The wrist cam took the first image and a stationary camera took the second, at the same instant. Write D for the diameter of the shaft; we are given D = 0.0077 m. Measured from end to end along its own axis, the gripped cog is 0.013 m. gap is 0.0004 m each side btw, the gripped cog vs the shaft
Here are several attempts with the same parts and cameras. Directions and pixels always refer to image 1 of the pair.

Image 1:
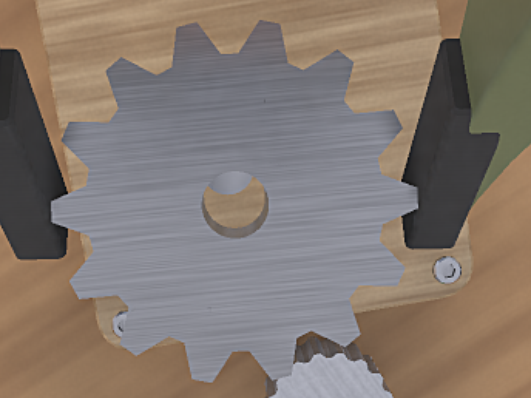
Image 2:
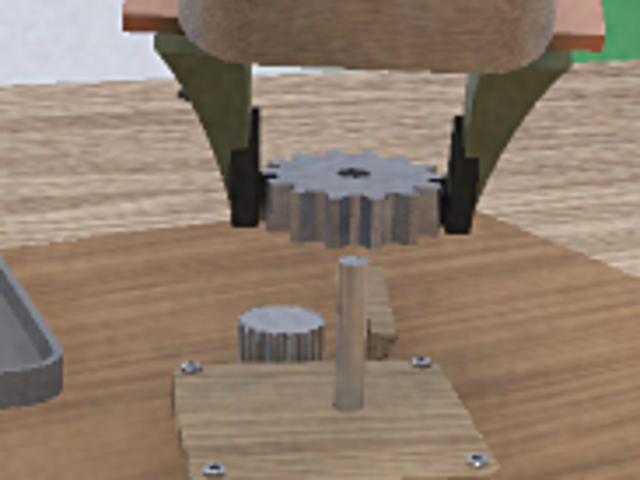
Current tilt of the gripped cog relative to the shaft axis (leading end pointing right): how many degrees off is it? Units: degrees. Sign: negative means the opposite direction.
0
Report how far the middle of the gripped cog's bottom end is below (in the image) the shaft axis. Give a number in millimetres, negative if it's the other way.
3.5
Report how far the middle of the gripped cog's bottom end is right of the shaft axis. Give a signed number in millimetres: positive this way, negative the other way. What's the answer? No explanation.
1.0
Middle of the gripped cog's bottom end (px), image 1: [234, 197]
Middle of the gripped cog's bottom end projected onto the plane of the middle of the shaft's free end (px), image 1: [234, 192]
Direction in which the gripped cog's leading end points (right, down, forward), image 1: [-0.03, -0.11, 0.99]

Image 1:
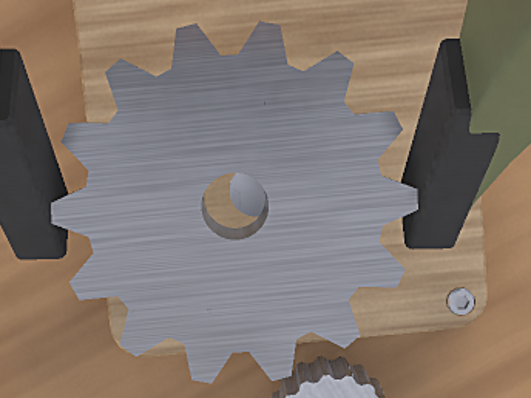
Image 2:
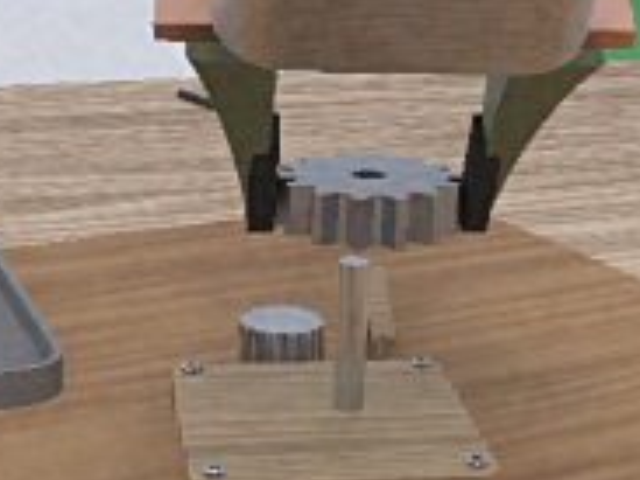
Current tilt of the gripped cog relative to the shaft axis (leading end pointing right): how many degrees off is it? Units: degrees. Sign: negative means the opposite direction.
-1
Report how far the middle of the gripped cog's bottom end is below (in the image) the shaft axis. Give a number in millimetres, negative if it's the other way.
0.1
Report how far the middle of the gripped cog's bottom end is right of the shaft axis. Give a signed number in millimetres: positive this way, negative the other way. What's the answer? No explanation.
-3.0
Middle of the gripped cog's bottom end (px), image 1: [234, 197]
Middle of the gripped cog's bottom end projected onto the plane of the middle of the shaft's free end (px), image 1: [235, 191]
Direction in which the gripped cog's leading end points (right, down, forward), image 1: [-0.02, -0.13, 0.99]
